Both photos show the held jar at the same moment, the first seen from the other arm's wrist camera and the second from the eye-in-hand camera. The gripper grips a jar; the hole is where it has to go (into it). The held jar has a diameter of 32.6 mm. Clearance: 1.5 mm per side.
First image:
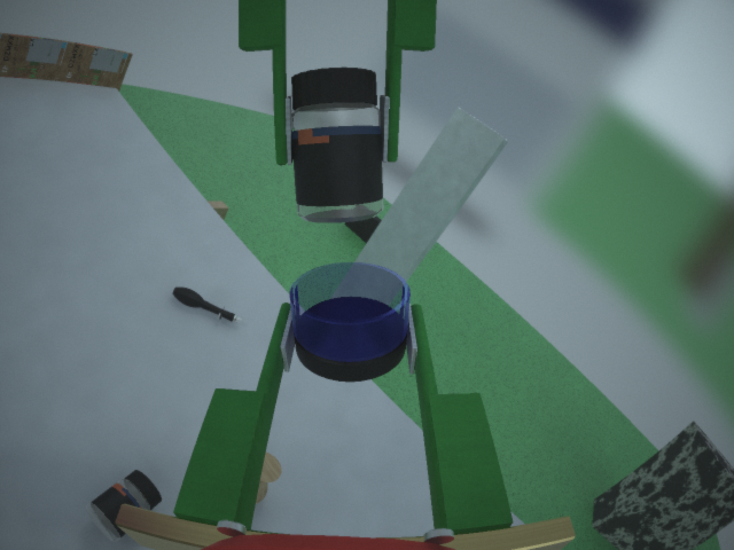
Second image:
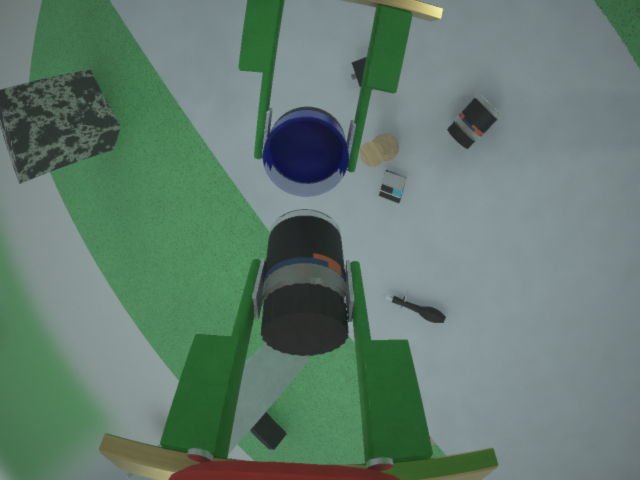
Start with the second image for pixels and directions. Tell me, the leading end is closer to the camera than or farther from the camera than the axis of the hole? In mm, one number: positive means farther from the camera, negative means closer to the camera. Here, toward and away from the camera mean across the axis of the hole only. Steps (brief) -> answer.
The second image: leading end at (305, 234), hole at (305, 158)
The first image: leading end at (340, 215), hole at (349, 288)
Let g be the gap along the axis, d the offset away from the second image's camera, and s the offset to the right in the second image
s ≈ 2.6 mm
In the second image it looks 34.0 mm out along the axis: 0.35 g + 0.94 d - 0.02 s = 34.0
In the first image it looks 27.7 mm out along the axis: 0.86 g + 0.51 d - 0.01 s = 27.7
Solving: g = 13.8 mm, d = 31.1 mm
=> +31.1
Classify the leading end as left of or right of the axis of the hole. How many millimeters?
Right, 2.6 mm
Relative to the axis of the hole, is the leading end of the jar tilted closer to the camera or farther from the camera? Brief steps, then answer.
Leading end at (305, 234)
50 mm back along its center line: (304, 329)
If it were straight, that would be at (300, 315)
The difference has a component of 14.9 px farther from the camera
At about 1.89 px/mm, that's 14.9 / 1.89 = 7.9 mm
Its rear end leans asin(7.9 / 50) = 9° that way, so its leading end points closer to the camera
=> Closer
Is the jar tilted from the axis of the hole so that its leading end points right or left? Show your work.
Leading end at (305, 234)
50 mm back along its center line: (304, 329)
If it were straight, that would be at (300, 315)
The difference has a component of 5.9 px right
At about 2.89 px/mm, that's 5.9 / 2.89 = 2.0 mm
Its rear end leans asin(2.0 / 50) = 2° that way, so its leading end points left
=> Left
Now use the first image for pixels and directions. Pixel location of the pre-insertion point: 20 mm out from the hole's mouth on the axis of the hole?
(349, 230)
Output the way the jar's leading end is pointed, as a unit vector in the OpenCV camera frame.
[0.04, 0.94, 0.33]
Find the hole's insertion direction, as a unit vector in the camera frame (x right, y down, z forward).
[-0.01, 0.88, 0.47]
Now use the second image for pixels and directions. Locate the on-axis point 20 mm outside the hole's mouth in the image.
(303, 176)
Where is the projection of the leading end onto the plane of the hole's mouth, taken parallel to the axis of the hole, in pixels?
(306, 218)
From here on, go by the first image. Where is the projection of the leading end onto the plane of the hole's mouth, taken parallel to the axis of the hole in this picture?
(341, 248)
